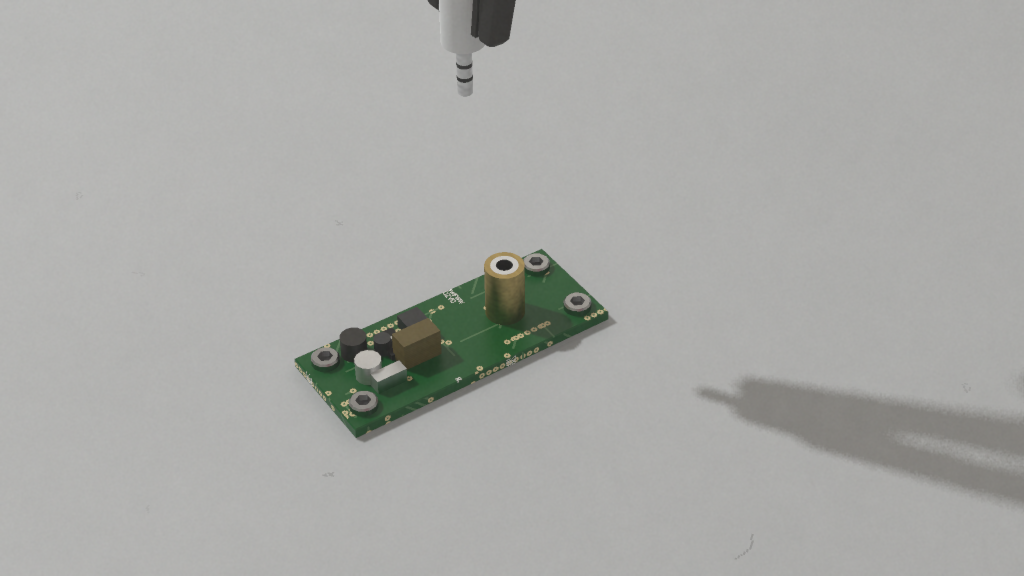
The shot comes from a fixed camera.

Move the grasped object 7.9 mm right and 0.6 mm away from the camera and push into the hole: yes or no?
Yes. It's already straight, so go ahead.
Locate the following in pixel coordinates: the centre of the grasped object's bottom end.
(465, 93)
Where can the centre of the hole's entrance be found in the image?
(504, 265)
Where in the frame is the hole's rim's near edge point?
(504, 270)
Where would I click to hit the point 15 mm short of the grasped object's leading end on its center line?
(463, 37)
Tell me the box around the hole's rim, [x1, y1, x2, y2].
[495, 259, 512, 270]
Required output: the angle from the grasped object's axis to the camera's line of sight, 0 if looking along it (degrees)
54
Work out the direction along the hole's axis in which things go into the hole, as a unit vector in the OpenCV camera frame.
[0.01, 0.75, 0.67]
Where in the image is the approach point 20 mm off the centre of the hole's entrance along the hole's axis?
(503, 200)
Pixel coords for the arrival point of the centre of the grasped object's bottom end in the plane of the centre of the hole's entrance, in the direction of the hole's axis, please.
(471, 267)
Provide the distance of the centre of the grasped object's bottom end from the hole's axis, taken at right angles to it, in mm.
7.9
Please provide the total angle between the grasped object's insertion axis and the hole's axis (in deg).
0
